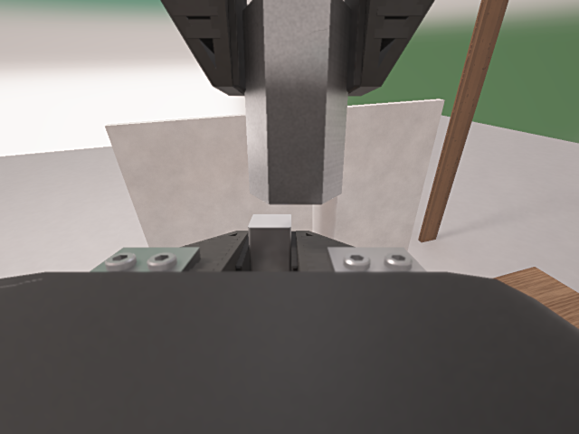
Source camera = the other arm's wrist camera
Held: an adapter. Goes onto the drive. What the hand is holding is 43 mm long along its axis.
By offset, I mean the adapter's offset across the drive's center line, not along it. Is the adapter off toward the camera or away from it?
toward
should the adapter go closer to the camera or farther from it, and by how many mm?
farther from the camera, 6 mm
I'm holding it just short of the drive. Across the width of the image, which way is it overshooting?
To the right.
